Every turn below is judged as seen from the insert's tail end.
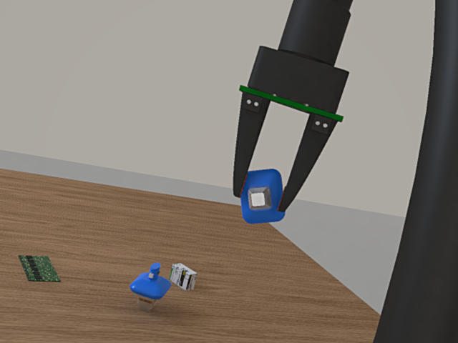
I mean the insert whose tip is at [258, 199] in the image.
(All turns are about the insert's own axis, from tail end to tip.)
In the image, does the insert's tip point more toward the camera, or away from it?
Toward

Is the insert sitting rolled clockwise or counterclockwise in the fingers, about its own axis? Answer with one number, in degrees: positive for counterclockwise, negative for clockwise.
-24
